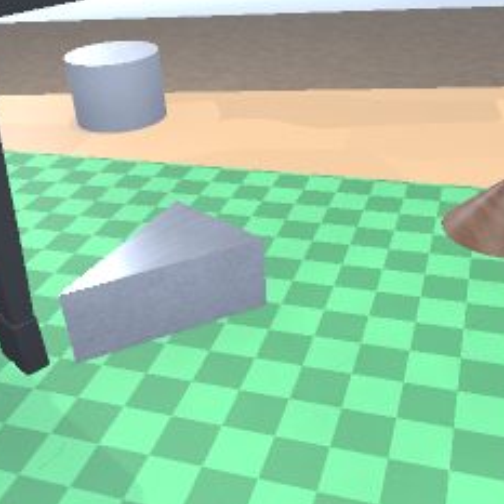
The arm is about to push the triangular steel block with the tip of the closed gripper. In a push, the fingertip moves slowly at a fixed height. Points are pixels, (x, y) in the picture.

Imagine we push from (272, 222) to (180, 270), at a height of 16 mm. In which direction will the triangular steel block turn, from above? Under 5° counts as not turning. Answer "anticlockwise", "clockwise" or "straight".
straight
